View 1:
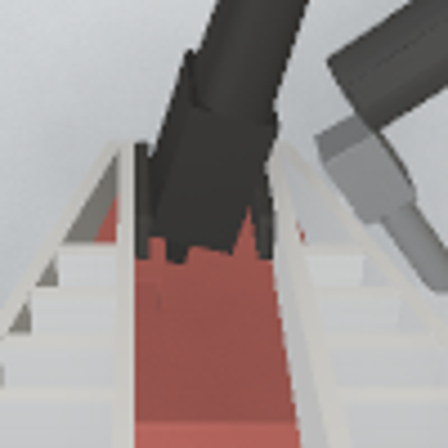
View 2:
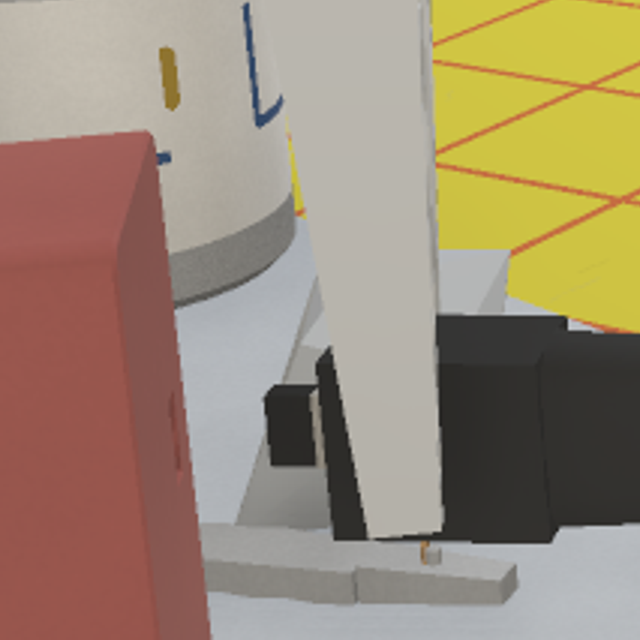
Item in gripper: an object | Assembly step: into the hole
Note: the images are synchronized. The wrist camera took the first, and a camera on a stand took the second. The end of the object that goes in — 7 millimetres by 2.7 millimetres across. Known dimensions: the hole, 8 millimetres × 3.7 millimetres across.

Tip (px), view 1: (173,249)
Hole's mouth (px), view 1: (147,293)
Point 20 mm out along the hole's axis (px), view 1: (148,179)
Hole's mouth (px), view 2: (175,438)
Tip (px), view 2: (271,425)
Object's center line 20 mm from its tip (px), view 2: (481,427)
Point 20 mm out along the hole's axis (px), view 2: (392,416)
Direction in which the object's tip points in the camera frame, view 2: [-0.98, 0.03, 0.19]
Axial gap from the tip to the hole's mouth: 9.2 mm
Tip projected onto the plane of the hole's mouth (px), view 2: (170,435)
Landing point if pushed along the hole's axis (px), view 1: (172,301)

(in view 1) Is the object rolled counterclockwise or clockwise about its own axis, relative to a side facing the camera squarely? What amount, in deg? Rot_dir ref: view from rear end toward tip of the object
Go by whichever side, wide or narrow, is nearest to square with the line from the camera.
Hard to tell from this view: somewhere between 13 deg clockwise and 24 deg counterclockwise. I'd look again from closer, or from another side.

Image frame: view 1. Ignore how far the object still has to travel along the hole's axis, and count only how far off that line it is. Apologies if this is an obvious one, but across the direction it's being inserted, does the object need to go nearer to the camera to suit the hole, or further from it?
further

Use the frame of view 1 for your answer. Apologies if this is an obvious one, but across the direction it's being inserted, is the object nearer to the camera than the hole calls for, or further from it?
nearer

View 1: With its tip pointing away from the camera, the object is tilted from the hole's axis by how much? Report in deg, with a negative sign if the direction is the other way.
-1

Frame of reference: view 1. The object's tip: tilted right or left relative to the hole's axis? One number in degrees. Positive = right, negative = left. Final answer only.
-15

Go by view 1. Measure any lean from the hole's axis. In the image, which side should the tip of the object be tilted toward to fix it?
Right

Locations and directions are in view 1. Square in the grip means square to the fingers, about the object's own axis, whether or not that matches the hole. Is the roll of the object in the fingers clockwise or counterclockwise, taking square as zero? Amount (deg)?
0 deg

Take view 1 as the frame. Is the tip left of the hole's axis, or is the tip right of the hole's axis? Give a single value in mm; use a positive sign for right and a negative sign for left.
+3.7
